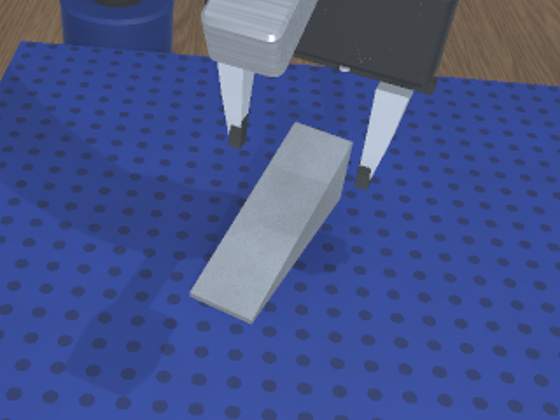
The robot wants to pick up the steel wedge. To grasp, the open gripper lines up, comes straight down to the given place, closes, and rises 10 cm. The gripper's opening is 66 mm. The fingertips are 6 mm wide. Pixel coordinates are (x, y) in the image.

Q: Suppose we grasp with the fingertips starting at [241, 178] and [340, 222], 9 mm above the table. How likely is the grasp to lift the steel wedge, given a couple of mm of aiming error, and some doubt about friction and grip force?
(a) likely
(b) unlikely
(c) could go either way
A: a
